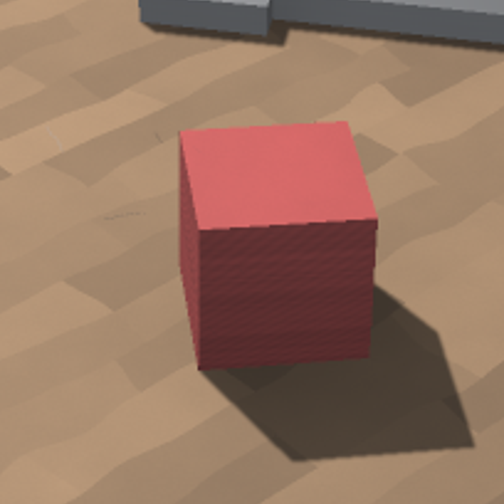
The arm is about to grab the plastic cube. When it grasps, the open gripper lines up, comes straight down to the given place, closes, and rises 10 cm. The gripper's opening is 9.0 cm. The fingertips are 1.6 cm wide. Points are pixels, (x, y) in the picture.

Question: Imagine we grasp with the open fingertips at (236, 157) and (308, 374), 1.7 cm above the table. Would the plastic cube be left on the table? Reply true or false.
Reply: false
